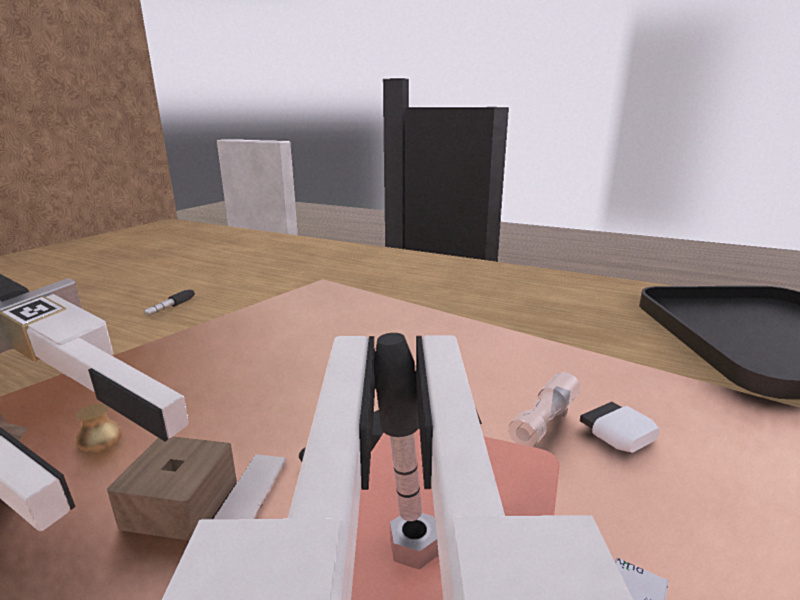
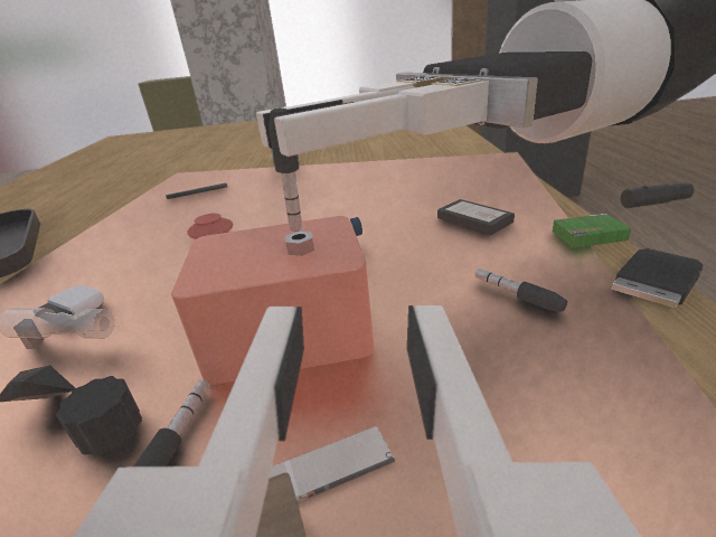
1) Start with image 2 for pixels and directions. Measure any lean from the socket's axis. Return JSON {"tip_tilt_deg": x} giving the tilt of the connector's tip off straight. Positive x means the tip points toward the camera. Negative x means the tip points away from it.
{"tip_tilt_deg": -5}
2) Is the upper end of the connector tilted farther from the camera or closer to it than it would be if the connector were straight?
closer
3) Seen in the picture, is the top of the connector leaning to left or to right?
right
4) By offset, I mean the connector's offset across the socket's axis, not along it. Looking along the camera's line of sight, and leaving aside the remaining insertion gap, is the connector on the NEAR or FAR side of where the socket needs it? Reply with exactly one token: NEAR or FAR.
NEAR
